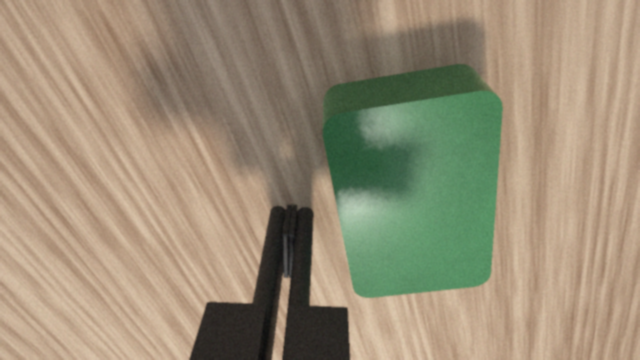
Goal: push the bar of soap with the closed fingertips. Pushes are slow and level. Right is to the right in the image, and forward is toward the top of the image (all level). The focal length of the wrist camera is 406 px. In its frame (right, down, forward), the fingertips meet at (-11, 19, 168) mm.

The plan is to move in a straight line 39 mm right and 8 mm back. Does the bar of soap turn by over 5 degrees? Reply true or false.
true
